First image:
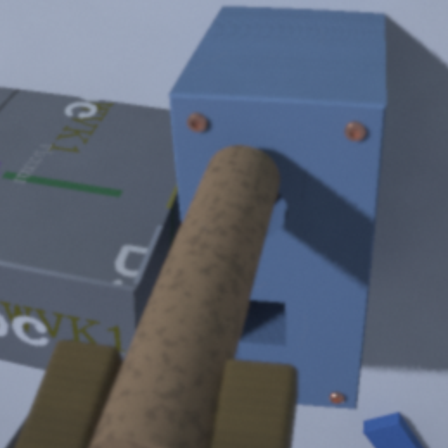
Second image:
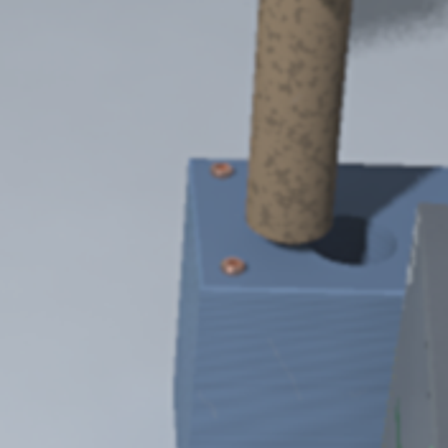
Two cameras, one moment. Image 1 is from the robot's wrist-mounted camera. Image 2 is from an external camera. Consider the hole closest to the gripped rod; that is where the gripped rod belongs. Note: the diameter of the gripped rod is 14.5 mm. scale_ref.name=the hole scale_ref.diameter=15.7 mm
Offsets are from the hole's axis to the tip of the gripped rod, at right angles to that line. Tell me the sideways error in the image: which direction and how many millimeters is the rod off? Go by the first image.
Left, 3 mm
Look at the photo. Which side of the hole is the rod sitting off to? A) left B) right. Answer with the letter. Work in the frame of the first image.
A
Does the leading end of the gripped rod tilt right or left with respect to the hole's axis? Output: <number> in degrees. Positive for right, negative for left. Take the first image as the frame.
+1
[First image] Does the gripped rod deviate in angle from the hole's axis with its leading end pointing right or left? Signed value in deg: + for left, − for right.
-1
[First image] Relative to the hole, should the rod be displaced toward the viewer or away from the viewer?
Away from the viewer
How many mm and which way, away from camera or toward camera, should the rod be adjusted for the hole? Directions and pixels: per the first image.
10 mm away from the camera.
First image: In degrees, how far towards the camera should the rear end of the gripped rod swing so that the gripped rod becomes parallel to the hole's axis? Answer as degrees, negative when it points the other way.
-1
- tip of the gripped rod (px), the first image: (243, 177)
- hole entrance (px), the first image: (250, 210)
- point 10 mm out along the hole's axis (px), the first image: (242, 240)
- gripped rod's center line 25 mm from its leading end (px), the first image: (215, 256)
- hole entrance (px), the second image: (351, 240)
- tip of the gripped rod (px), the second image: (288, 218)
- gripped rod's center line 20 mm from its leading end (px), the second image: (296, 113)
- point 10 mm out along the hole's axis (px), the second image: (357, 189)
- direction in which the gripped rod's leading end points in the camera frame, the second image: [-0.08, 0.81, 0.58]
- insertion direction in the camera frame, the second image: [-0.10, 0.82, 0.57]
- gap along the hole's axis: 4 mm
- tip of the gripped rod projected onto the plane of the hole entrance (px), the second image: (286, 239)
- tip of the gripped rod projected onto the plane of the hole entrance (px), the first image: (246, 166)
